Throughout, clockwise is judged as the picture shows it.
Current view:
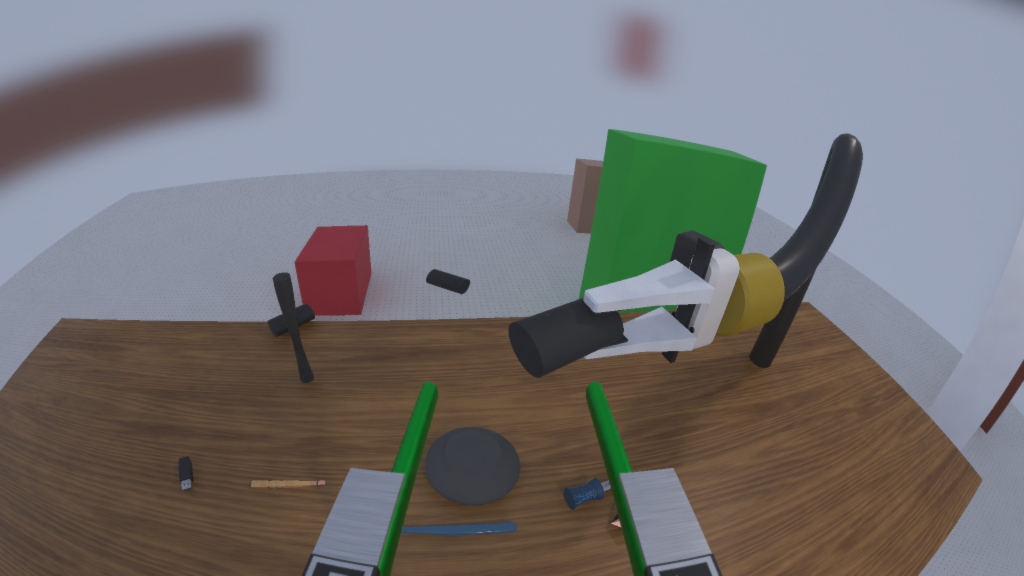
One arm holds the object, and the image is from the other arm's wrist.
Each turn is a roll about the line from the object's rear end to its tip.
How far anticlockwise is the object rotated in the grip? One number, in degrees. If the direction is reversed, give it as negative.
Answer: -25

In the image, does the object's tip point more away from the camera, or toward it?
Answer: Toward
